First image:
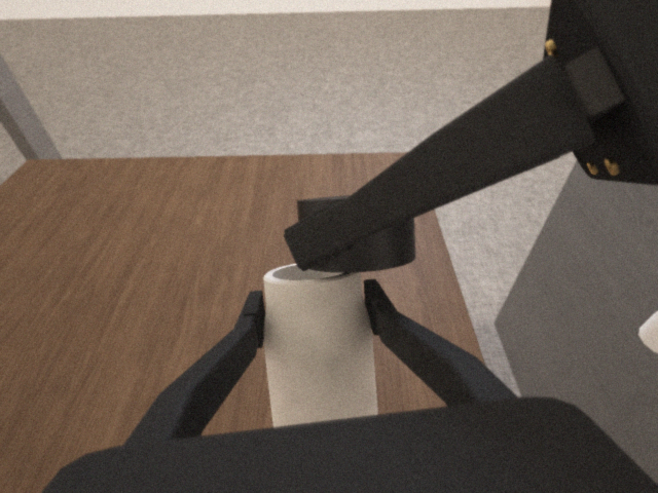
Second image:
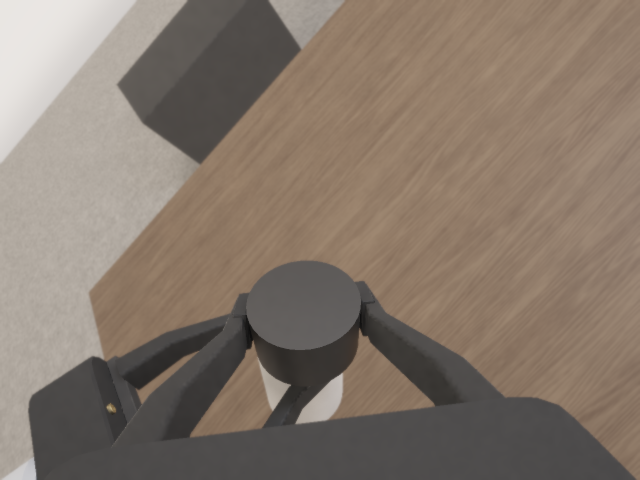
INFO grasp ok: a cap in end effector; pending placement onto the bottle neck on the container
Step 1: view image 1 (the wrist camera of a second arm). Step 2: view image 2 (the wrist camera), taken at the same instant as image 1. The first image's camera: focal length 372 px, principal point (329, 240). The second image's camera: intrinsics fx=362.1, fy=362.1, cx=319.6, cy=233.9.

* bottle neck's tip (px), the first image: (311, 270)
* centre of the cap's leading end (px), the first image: (358, 259)
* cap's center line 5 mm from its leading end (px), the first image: (357, 248)
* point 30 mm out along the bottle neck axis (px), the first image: (305, 202)
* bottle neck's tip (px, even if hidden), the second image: (295, 309)
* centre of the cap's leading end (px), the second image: (307, 337)
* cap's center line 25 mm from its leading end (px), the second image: (303, 302)
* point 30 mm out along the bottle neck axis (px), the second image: (291, 267)
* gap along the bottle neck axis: 4.1 mm
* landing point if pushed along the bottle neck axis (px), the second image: (307, 342)
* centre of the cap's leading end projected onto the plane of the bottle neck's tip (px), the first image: (359, 269)
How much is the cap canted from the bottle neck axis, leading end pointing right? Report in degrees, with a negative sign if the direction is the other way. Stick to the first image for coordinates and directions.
-1
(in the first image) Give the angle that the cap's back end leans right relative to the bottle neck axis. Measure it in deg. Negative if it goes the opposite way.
1
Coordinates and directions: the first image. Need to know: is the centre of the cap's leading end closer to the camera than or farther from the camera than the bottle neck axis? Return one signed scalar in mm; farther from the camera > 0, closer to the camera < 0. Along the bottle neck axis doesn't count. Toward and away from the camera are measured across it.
-5.9
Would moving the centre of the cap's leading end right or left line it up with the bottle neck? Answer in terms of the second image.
left
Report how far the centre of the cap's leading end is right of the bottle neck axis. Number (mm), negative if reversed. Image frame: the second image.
4.0
